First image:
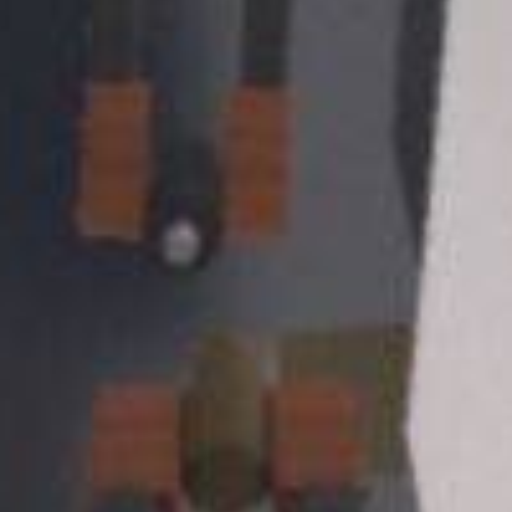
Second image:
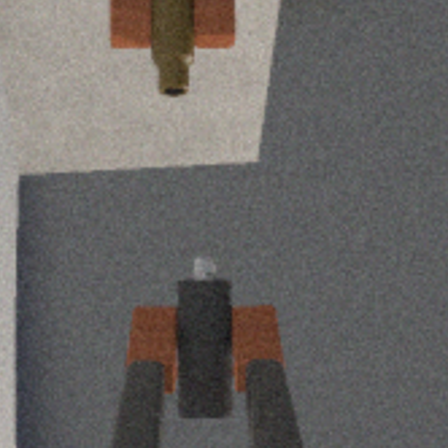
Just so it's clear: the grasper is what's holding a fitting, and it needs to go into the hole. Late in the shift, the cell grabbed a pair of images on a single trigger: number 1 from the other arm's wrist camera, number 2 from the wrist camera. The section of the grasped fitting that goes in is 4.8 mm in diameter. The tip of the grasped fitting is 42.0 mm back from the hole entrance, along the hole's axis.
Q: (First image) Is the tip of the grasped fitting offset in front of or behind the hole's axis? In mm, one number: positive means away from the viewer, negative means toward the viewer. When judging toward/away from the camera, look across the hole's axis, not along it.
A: 3.7
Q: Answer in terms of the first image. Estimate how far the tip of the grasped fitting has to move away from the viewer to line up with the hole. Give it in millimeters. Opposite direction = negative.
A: -3.7
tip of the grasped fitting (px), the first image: (180, 250)
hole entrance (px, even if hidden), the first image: (223, 353)
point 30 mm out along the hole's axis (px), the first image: (221, 261)
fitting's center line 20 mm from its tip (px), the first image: (184, 205)
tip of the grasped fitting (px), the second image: (203, 259)
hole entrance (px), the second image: (173, 91)
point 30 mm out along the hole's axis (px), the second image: (176, 207)
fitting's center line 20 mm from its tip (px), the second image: (204, 341)
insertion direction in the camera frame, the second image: [-0.03, -0.97, 0.22]
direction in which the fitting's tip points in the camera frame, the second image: [-0.01, -0.98, 0.20]
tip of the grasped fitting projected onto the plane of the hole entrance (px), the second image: (199, 96)
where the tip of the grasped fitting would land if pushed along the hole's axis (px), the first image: (176, 376)
